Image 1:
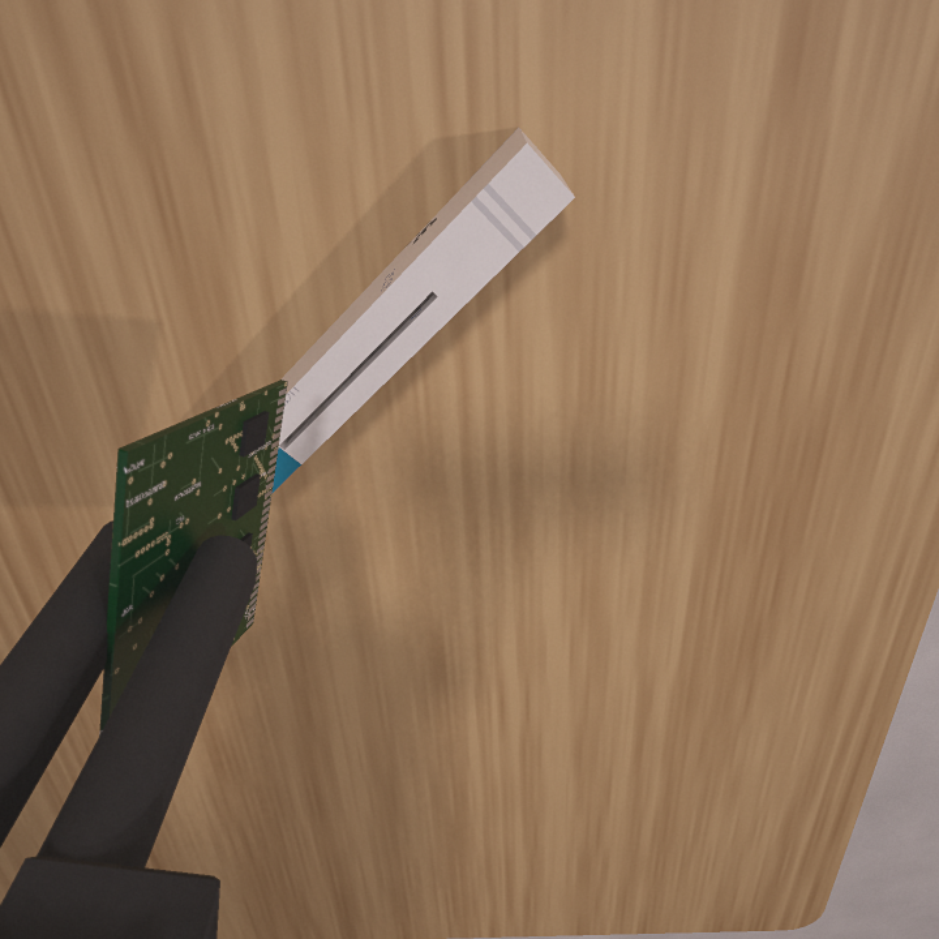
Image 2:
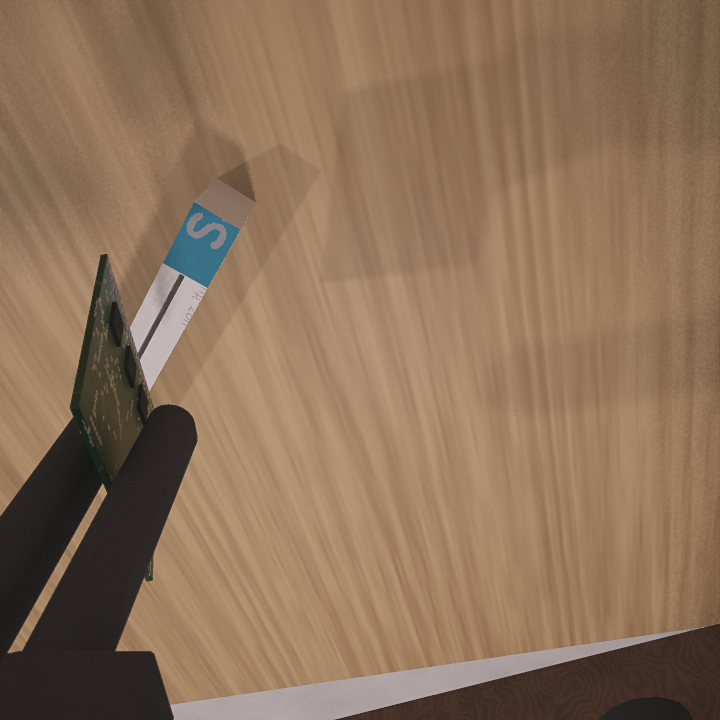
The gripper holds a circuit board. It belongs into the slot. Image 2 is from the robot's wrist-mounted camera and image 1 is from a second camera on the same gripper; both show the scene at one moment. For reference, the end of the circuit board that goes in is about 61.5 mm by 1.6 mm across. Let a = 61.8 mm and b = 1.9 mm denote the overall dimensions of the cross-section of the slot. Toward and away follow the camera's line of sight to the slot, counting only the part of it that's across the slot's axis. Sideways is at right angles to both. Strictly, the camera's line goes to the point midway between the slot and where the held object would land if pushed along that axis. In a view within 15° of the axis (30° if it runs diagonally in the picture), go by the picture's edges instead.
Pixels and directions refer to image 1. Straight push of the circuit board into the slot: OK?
Not yet. Swing the circuit board's back end 15° right and 7° farther from the camera, pivoting on its leading end. Turn it 33° clockwise, as seen from its back end. Shift the circuit board 8.0 mm right and 21.4 mm closer to the camera. Then slide it straight in.

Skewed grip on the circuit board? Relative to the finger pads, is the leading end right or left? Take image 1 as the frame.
right
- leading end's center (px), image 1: [266, 508]
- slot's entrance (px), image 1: [354, 375]
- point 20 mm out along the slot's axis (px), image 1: [343, 408]
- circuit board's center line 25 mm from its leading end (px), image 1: [209, 552]
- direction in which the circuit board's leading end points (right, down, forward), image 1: [0.19, -0.30, 0.94]
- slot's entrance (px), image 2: [146, 341]
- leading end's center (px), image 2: [133, 348]
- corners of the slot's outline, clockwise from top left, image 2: [178, 275], [183, 278], [118, 400], [113, 397]
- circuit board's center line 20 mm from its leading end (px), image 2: [128, 396]
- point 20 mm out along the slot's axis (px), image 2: [127, 370]
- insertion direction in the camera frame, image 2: [0.00, -0.51, 0.86]
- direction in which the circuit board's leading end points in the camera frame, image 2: [-0.23, -0.64, 0.74]
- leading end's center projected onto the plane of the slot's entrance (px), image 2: [172, 293]
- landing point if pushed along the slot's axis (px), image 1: [300, 430]

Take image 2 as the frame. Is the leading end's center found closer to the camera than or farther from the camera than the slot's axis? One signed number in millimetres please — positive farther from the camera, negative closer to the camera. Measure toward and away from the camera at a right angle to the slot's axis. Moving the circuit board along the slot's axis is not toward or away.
-22.7

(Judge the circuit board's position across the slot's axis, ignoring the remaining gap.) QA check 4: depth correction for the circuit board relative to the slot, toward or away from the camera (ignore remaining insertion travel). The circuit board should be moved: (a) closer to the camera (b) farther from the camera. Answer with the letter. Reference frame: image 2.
b
